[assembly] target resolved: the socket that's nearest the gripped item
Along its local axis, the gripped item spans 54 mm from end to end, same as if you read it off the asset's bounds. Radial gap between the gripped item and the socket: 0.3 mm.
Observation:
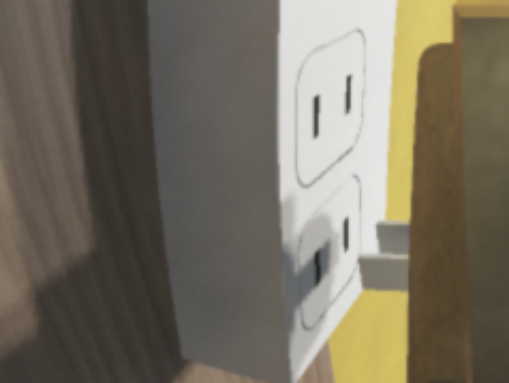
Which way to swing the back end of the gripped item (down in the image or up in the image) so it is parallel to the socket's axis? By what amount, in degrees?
Down, 9.1°

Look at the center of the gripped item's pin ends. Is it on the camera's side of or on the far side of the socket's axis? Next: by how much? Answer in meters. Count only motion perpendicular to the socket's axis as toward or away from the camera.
Far side, 0.0003 m

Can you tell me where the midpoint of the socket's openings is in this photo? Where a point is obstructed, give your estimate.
(332, 250)

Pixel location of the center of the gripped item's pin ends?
(369, 253)

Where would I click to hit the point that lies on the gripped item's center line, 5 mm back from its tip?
(396, 254)

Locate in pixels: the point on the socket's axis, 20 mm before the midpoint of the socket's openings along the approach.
(438, 272)

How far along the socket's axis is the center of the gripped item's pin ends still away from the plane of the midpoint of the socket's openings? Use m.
0.0068 m

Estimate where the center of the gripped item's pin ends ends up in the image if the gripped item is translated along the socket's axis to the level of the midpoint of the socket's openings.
(333, 246)

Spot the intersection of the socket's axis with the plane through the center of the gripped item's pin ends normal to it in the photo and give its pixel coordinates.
(367, 258)
